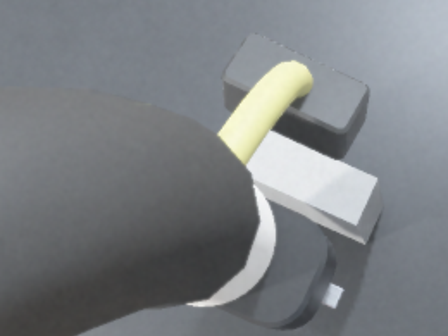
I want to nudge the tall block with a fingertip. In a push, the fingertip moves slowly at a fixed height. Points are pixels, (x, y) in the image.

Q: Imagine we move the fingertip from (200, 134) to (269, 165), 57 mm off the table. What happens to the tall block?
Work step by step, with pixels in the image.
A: In the image, it goes mostly right.
The center of mass is at (311, 187). Projected to the push's height, it's at (307, 181).
The push's line passes through the center of mass.
Pushing right, through the center of mass, slides it with almost no turn.
Answer: It slides along with almost no turn.
